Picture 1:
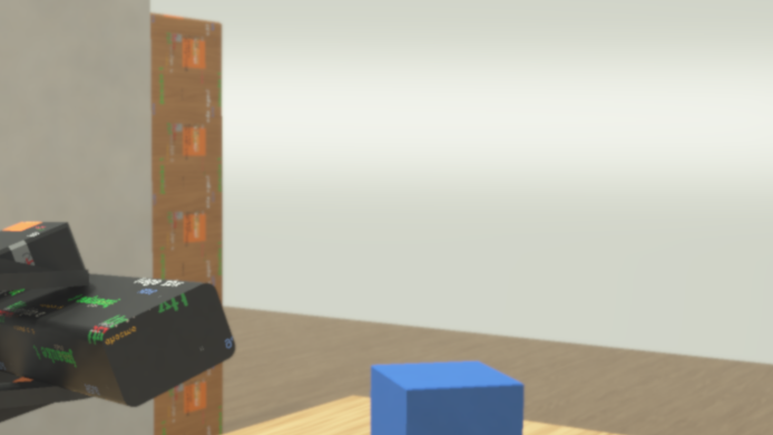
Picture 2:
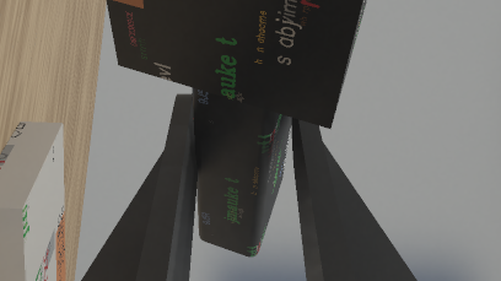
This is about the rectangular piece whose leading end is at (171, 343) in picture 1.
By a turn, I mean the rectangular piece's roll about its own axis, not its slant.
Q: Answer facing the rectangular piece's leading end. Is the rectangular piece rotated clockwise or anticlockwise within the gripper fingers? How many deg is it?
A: 20 degrees anticlockwise
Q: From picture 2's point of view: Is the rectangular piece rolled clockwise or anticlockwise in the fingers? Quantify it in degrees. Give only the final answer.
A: 20 degrees clockwise
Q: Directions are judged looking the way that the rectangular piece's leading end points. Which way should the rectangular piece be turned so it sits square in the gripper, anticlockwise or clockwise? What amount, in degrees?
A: 20 degrees anticlockwise
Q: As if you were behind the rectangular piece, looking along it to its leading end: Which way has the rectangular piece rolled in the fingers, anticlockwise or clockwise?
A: Clockwise
